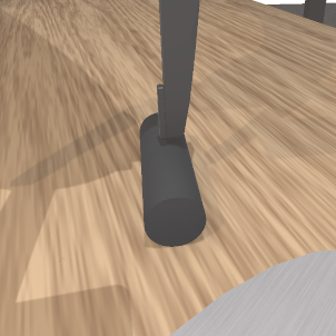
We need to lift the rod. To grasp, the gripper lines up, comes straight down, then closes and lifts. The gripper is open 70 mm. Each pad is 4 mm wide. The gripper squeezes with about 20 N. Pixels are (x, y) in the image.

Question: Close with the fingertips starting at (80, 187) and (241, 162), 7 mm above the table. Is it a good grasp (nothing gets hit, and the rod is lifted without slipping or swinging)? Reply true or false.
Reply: true
